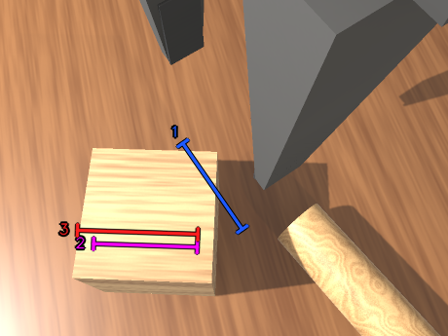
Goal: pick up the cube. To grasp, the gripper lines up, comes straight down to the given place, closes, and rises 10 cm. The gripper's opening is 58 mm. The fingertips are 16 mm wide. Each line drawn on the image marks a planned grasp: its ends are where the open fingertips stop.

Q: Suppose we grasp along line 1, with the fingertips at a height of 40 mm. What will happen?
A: It slips out as the fingers close.
